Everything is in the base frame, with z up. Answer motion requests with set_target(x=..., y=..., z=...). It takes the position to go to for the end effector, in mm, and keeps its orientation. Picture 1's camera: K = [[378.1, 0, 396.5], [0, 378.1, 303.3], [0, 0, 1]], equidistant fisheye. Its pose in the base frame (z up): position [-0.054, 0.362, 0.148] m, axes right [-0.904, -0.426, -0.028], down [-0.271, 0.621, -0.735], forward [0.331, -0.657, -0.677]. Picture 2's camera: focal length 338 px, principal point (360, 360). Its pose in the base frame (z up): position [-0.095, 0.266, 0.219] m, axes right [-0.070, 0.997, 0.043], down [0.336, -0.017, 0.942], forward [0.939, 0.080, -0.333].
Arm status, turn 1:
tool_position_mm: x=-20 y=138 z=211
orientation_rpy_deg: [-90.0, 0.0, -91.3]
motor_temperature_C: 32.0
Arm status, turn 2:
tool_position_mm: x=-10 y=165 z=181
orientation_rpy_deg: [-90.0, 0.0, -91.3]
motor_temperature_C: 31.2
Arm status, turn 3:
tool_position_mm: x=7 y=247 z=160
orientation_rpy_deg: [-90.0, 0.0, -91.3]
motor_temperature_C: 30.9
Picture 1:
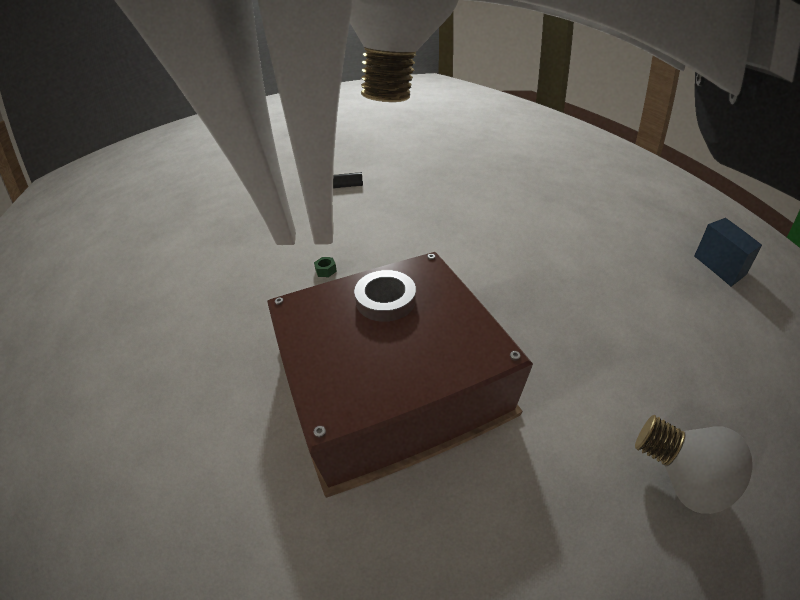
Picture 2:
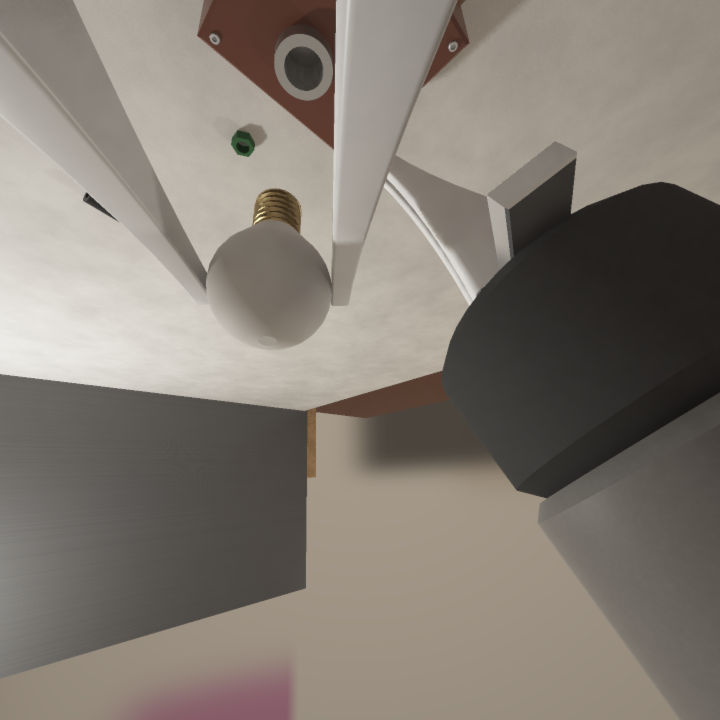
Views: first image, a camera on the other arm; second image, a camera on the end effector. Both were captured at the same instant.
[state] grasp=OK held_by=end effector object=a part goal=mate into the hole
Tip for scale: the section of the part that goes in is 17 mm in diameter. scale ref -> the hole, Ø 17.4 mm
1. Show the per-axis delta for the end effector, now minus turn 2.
x=17 y=82 z=-21
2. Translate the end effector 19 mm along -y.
set_target(x=7, y=228, z=160)
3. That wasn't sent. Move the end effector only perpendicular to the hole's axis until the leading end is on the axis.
set_target(x=7, y=255, z=160)
